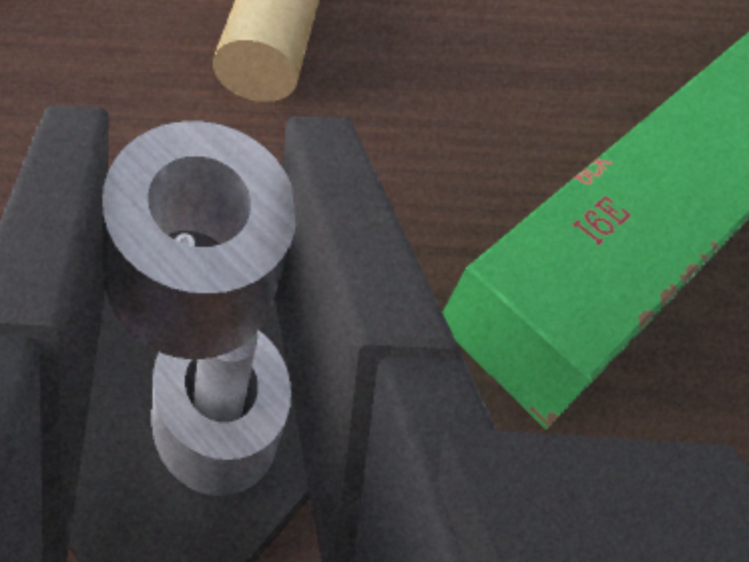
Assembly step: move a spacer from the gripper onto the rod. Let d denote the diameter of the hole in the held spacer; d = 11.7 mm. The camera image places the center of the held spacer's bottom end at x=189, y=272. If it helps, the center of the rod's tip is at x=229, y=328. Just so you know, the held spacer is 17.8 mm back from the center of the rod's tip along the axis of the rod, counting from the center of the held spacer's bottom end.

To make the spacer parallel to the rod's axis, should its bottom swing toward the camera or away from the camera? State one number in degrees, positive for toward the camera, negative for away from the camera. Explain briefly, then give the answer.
If it were straight, the spacer would be seen about 29° from end-on
It's seen about 27° from end-on
Its back end leans 29 - 27 = 2° toward the camera, so its bottom points away from the camera
=> 2
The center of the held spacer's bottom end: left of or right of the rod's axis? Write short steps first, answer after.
Bottom at x=189, y=272, rod at x=229, y=328
Gap along the axis ≈ 17.8 mm
Pushed straight on, it lands at x=184, y=335
Its miss has a component of 44.6 px left
Scale that way ≈ 7.08 px/mm
Offset = 44.6 / 7.08 = 6.3 mm
=> Left
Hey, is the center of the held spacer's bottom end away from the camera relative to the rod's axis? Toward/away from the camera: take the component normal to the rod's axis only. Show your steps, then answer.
Bottom at x=189, y=272, rod at x=229, y=328
Gap along the axis ≈ 17.8 mm
Pushed straight on, it lands at x=184, y=335
Its miss has a component of 15.3 px toward the camera
Scale that way ≈ 6.88 px/mm
Offset = 15.3 / 6.88 = 2.2 mm
=> No
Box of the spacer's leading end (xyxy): [103, 197, 274, 360]
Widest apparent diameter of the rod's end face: 39 px
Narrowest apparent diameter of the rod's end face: 36 px
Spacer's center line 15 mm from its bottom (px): x=197, y=209
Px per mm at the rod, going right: 7.1
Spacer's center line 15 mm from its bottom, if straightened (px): x=194, y=205
